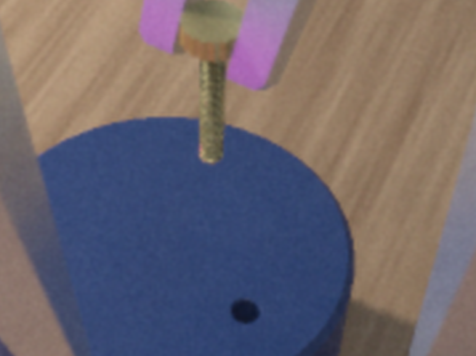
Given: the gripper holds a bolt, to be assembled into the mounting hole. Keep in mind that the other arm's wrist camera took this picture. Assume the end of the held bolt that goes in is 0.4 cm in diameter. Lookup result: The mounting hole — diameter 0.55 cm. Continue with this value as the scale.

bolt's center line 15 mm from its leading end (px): (212, 82)
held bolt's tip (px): (211, 154)
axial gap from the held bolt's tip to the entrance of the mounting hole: 39.7 mm
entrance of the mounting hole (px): (245, 310)
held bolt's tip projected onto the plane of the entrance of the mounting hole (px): (209, 303)
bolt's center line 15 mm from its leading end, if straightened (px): (212, 82)
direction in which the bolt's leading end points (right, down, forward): [-0.04, 0.56, 0.83]
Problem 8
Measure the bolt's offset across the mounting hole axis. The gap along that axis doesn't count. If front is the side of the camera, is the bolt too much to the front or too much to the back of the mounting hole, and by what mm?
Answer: Too much to the back, 1.3 mm.
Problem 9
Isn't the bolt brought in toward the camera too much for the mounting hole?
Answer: No
